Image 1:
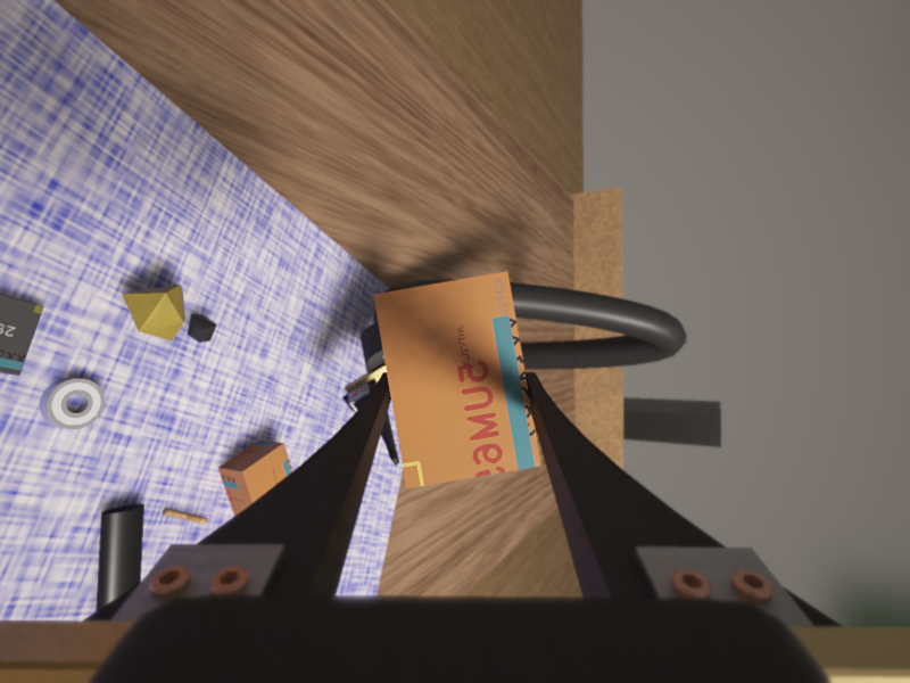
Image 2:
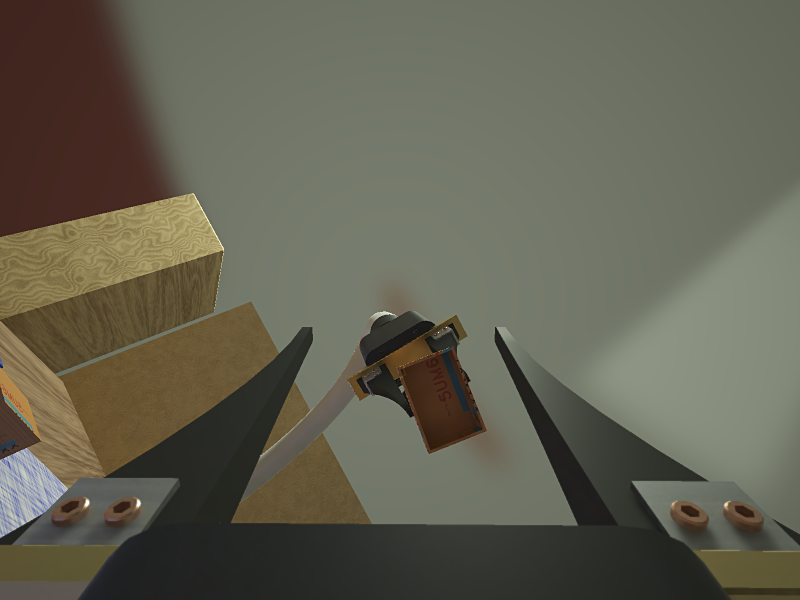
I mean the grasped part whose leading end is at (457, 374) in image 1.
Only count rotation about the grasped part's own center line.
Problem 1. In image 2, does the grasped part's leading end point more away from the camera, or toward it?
Toward
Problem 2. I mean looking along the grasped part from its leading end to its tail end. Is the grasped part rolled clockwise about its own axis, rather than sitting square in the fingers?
Yes
